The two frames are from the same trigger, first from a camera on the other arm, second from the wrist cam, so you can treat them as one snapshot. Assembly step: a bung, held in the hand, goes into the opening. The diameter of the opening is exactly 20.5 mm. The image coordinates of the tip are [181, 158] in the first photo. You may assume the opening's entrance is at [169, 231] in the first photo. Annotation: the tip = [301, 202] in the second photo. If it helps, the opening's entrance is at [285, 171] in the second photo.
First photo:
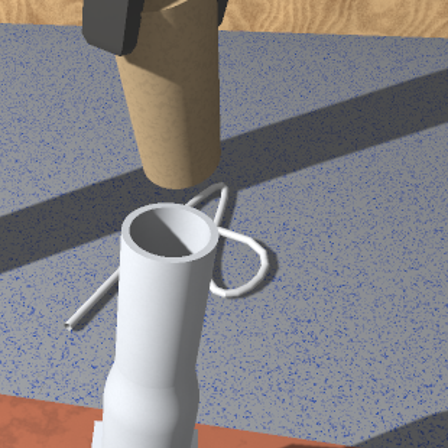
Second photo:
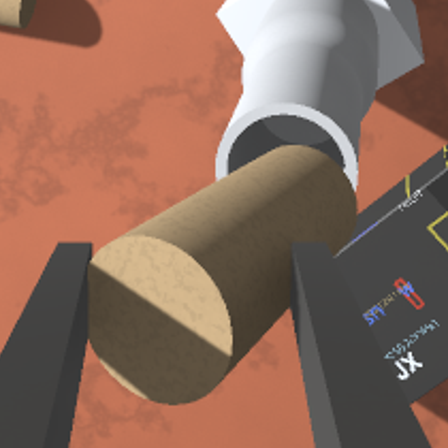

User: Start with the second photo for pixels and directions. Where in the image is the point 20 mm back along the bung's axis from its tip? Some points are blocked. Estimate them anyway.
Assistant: [244, 247]

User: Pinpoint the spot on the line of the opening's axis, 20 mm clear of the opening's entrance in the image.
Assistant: [274, 216]

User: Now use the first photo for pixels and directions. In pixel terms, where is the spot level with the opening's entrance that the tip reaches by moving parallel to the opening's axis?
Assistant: [173, 221]

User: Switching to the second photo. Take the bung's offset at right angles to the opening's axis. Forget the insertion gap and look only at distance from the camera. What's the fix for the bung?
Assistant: Move it away from the camera.

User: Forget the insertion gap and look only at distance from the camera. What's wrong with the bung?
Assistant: Too close to the camera.

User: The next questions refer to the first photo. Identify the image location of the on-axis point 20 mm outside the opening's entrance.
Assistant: [178, 158]

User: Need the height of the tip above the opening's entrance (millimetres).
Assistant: 18

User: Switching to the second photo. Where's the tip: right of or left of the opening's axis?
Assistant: Right

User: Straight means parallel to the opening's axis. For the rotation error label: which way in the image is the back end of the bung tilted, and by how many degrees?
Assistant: Left, 19°

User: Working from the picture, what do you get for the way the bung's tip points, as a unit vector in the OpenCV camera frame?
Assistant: [0.48, -0.17, 0.86]

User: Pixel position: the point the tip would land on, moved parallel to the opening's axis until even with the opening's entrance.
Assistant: [308, 164]

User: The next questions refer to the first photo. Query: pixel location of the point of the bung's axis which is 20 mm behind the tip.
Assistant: [171, 87]
